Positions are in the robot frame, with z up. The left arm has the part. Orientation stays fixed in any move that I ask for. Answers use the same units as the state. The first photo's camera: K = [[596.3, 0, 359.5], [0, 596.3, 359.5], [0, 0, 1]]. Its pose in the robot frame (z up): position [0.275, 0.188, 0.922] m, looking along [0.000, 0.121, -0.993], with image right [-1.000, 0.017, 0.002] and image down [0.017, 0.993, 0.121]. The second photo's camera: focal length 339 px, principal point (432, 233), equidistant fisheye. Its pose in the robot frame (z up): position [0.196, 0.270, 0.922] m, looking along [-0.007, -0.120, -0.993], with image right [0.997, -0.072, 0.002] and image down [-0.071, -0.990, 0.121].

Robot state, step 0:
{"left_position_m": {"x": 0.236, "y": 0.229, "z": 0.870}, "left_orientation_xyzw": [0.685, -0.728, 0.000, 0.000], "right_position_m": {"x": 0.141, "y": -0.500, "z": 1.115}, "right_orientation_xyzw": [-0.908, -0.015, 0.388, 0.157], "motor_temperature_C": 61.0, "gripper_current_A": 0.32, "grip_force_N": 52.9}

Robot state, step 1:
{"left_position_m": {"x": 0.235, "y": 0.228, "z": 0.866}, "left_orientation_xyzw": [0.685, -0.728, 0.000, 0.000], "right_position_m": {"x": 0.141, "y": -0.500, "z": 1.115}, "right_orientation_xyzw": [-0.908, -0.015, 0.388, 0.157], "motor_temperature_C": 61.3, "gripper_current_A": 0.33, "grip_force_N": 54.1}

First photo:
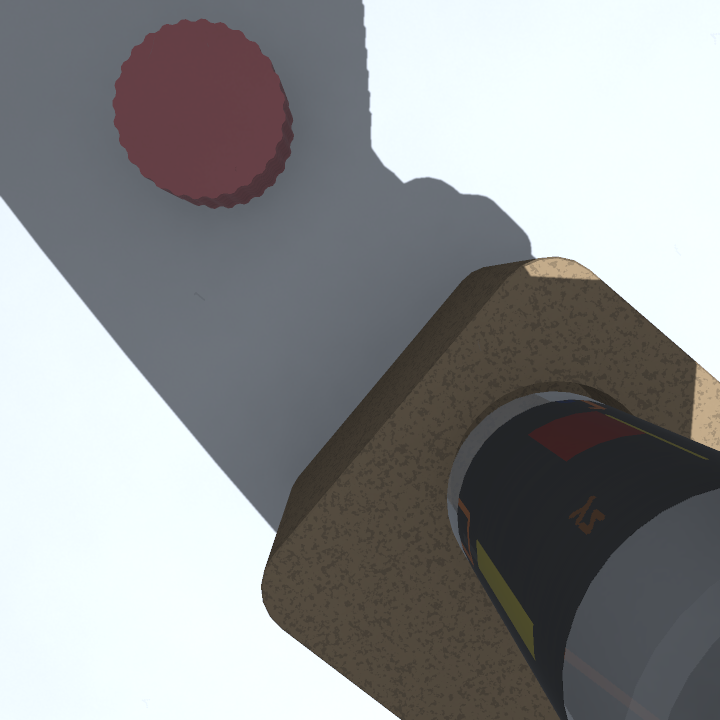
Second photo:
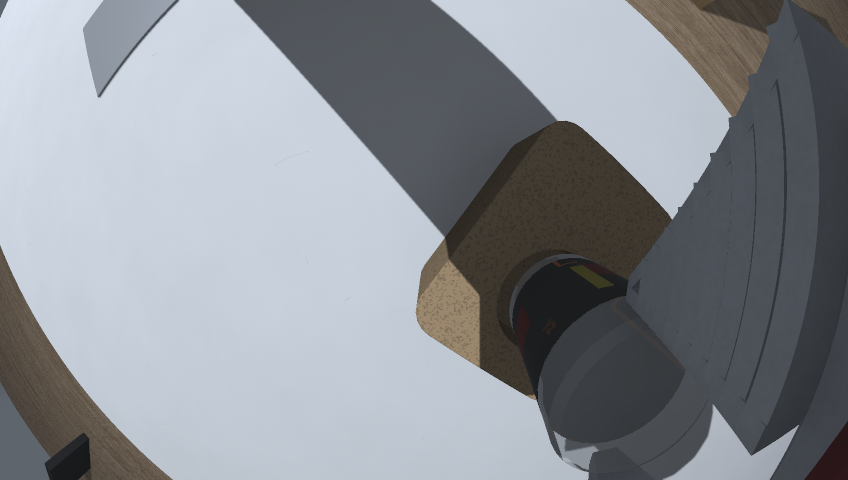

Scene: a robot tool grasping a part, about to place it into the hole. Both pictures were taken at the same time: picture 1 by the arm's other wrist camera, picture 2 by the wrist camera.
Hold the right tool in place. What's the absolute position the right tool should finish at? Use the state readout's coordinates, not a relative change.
{"x": 0.141, "y": -0.500, "z": 1.115}
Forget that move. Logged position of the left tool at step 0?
{"x": 0.236, "y": 0.229, "z": 0.870}
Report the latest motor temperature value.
61.3 C
